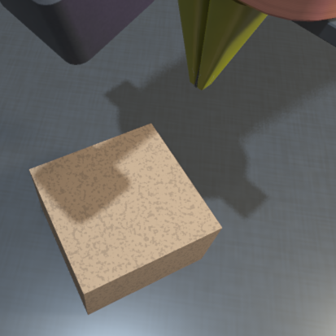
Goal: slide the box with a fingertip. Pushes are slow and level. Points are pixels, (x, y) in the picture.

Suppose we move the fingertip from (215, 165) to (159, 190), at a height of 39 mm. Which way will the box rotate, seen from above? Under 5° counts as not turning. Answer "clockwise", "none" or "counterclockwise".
none
